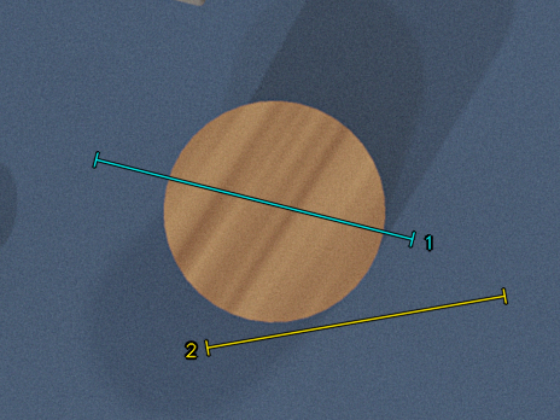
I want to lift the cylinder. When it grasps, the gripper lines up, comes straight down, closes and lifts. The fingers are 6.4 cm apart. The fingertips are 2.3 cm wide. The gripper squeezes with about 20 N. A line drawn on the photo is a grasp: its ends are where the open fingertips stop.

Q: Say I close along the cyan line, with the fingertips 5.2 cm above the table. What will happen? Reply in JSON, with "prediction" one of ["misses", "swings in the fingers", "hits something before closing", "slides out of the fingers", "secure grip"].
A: {"prediction": "misses"}
